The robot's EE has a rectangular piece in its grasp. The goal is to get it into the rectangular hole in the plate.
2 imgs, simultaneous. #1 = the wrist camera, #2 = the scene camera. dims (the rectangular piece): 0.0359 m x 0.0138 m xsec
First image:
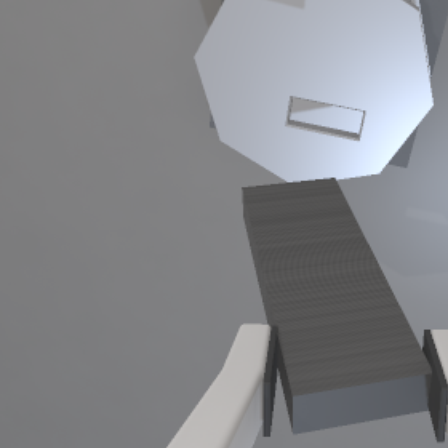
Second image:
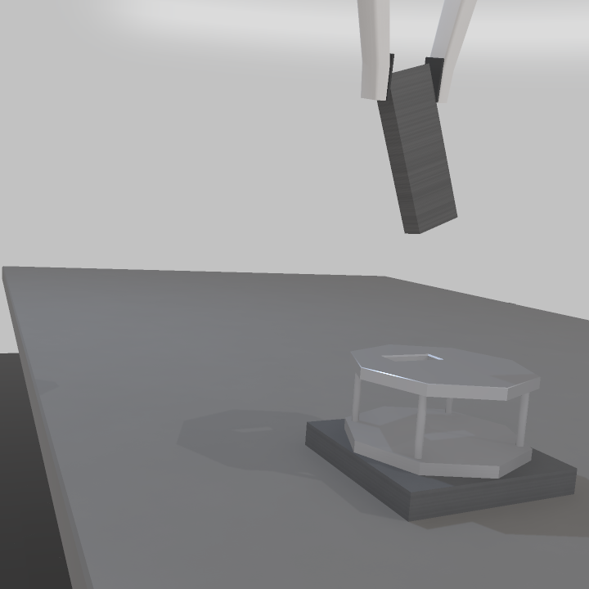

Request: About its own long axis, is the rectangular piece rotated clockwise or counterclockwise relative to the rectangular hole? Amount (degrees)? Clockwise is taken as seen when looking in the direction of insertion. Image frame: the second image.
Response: 9.2° counterclockwise
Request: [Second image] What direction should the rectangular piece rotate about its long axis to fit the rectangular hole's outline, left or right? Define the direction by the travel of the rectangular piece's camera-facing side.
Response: Left
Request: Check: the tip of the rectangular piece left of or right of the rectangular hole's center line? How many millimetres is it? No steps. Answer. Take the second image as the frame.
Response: 4.6 mm right
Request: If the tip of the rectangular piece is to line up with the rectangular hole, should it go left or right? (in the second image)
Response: Left
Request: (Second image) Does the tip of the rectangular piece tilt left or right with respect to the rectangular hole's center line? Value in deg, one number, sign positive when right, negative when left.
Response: 15.8
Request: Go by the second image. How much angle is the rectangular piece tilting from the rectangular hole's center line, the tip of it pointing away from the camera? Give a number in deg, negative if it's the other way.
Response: 12.7
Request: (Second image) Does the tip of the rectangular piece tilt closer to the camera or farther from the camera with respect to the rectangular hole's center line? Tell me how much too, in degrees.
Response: 12.7° farther
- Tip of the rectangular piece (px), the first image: (289, 197)
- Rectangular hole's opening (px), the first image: (325, 118)
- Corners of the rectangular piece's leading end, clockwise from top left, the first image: (241, 187), (334, 177), (334, 207), (243, 218)
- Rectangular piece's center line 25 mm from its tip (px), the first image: (302, 234)
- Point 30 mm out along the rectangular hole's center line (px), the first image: (317, 142)
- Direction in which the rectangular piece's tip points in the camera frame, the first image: [-0.20, -0.48, 0.85]
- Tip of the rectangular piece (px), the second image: (431, 225)
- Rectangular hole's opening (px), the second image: (412, 357)
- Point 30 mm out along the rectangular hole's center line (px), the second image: (416, 313)
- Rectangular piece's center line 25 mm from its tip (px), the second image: (424, 188)
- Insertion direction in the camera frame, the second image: [-0.07, 0.99, 0.12]
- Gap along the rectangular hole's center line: 88.4 mm
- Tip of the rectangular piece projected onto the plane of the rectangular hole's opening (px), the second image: (419, 357)
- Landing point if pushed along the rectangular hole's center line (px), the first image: (317, 113)
